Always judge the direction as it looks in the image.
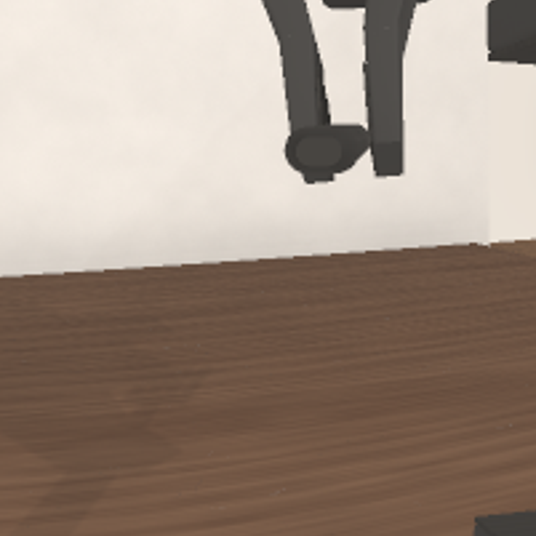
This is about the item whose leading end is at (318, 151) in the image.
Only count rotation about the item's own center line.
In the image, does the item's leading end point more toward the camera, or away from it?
toward
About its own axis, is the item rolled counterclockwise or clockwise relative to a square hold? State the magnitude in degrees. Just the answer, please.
5 degrees clockwise
